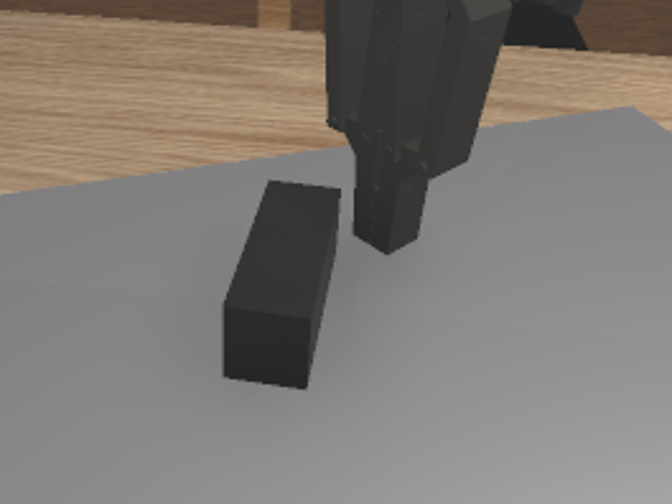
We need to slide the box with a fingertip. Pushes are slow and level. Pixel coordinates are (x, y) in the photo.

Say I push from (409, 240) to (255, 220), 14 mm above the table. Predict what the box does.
It slides, and turns counterclockwise by about 45° (seen from above).
